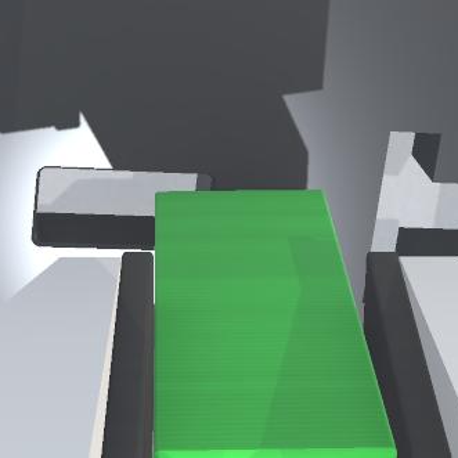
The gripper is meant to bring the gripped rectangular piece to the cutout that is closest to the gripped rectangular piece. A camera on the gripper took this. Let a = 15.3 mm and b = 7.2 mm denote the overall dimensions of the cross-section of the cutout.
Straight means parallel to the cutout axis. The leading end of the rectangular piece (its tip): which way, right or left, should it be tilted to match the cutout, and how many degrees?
Left, 7°
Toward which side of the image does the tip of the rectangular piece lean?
Right
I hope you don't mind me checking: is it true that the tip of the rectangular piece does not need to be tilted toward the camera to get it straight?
No
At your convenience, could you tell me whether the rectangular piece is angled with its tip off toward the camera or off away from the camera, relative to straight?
Away
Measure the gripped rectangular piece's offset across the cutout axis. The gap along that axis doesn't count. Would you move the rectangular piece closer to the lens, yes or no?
Yes
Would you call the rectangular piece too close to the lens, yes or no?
No
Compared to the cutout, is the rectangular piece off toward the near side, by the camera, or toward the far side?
Toward the far side, 3.8 mm.
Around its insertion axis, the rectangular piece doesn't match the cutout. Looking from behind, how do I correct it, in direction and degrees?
Clockwise by 6°
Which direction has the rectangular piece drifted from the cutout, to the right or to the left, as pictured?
It has drifted to the right.
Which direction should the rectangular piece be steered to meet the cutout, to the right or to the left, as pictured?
It should be steered to the left.
